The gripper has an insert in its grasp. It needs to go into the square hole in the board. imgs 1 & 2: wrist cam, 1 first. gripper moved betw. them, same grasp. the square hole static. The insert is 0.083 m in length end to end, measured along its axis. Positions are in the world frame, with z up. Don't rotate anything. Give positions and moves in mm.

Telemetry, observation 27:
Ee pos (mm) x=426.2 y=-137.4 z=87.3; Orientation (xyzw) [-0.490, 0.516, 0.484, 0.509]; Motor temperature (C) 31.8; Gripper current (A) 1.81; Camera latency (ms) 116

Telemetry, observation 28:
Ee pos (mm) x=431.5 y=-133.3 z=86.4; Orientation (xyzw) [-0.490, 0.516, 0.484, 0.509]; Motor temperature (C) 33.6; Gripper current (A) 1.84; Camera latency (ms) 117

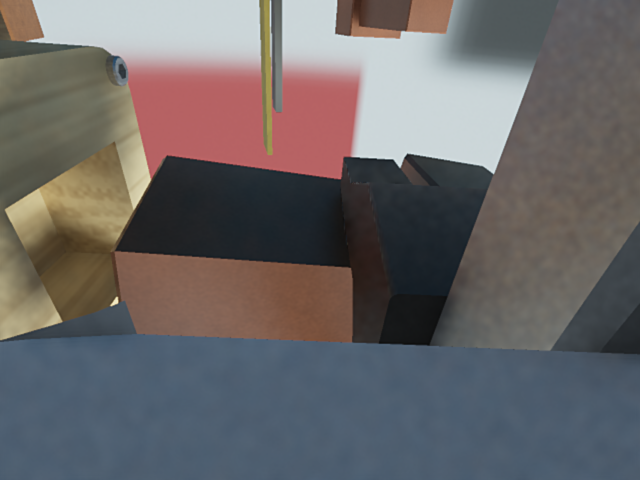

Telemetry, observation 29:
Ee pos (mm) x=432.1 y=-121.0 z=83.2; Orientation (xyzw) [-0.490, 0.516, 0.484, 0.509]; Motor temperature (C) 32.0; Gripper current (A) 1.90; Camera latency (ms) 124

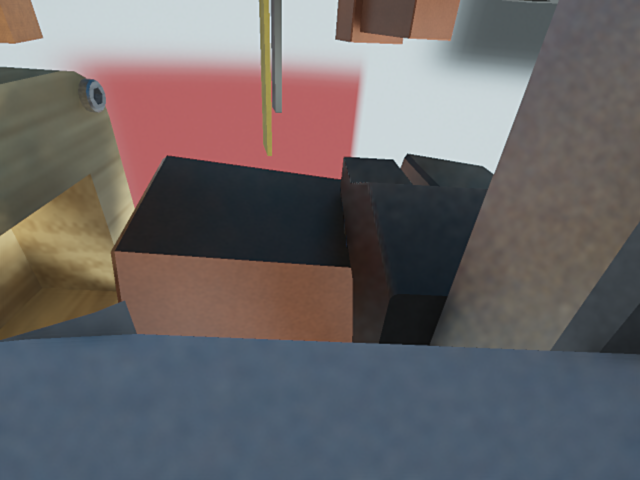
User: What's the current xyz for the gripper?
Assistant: x=432.1 y=-121.0 z=83.2

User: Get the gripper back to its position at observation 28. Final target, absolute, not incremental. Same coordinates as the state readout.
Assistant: x=431.5 y=-133.3 z=86.4

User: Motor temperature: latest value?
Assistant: 32.0 C

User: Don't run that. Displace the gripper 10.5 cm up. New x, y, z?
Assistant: x=432.1 y=-121.0 z=188.2
